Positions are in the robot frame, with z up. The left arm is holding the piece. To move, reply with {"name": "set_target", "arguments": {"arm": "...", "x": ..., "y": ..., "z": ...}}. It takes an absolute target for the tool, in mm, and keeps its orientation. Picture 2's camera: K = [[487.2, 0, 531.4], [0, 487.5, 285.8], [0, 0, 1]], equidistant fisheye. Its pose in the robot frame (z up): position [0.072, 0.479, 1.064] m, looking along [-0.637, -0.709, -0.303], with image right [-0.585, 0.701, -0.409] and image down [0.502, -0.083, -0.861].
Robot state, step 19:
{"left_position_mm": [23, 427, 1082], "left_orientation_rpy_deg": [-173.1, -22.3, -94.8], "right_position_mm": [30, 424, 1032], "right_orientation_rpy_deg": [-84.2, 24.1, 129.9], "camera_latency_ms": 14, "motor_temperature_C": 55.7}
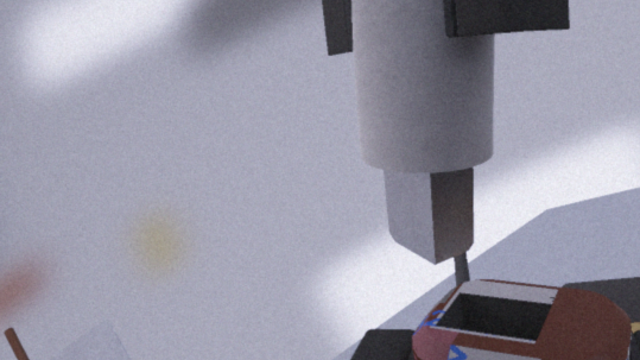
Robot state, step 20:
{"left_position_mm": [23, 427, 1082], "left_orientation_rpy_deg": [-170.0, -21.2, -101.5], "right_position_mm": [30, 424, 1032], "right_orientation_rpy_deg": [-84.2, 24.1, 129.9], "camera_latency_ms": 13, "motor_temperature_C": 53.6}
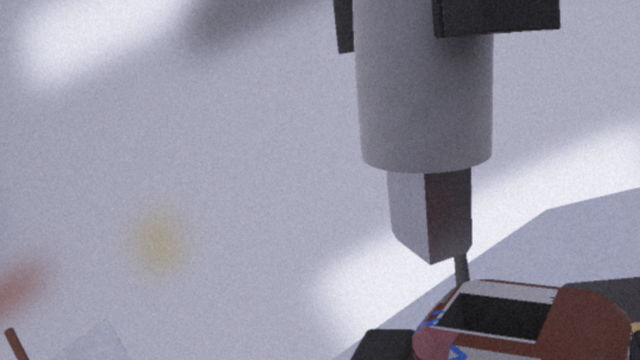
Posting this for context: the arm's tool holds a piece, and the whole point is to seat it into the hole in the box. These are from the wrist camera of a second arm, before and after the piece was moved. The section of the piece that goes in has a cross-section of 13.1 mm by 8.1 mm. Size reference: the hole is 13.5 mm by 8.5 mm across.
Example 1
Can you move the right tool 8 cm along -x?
{"name": "set_target", "arguments": {"arm": "right", "x": -50, "y": 424, "z": 1032}}
